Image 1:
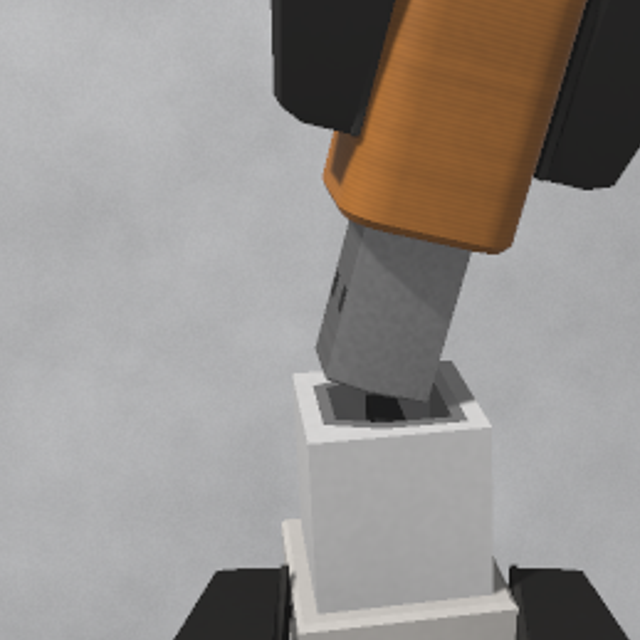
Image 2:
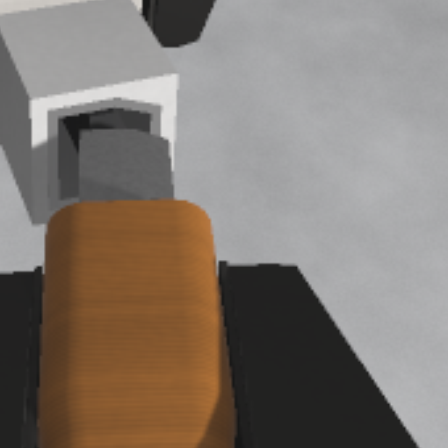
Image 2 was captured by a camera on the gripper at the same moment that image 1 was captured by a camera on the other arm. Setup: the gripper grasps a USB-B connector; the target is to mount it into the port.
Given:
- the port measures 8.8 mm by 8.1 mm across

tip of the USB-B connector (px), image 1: (367, 374)
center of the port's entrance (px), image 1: (385, 398)
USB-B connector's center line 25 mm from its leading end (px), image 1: (462, 33)
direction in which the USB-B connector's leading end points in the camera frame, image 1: [-0.26, 0.93, 0.26]
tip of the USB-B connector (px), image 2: (124, 165)
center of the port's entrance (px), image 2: (104, 150)
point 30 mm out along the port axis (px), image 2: (244, 431)
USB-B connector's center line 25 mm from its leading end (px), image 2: (134, 405)
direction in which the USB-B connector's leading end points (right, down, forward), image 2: [-0.05, -0.48, 0.87]
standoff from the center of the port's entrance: 1.8 mm
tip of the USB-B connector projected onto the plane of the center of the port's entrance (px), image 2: (118, 152)
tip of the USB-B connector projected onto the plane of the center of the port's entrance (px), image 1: (368, 397)
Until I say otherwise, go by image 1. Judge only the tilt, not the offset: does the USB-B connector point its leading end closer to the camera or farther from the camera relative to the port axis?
closer
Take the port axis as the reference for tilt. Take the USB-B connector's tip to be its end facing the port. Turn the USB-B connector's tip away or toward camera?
away
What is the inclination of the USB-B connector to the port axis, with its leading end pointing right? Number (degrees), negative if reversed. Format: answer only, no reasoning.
-17
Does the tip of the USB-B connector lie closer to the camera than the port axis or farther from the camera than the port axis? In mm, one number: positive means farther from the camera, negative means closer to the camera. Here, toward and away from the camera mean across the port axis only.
0.3
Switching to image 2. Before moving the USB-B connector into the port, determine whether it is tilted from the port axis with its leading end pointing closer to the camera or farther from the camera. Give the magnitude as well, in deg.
farther, 7°
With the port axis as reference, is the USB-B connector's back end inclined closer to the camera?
yes
